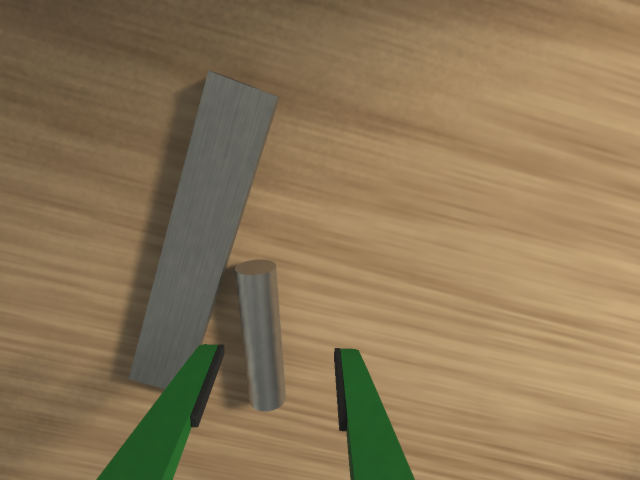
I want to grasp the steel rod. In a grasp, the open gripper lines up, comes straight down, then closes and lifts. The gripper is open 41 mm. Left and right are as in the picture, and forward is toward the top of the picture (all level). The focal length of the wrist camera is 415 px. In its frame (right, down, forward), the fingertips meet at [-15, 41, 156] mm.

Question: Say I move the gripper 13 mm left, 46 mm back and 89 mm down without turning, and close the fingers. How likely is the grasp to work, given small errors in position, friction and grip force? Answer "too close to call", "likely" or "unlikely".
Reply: too close to call

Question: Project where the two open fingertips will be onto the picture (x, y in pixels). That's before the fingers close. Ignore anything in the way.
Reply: [238, 331] and [305, 333]

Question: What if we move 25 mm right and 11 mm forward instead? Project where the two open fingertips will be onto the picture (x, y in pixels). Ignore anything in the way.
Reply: [290, 323] and [401, 326]

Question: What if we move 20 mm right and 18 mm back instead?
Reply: [280, 387] and [385, 390]

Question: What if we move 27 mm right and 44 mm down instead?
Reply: [301, 295] and [387, 298]

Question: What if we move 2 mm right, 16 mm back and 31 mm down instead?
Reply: [244, 339] and [334, 342]

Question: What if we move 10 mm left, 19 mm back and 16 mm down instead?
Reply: [211, 365] and [308, 368]

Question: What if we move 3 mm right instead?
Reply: [233, 348] and [342, 352]

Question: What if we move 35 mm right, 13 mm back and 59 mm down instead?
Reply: [317, 305] and [395, 308]

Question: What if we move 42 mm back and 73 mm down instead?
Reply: [256, 339] and [327, 342]
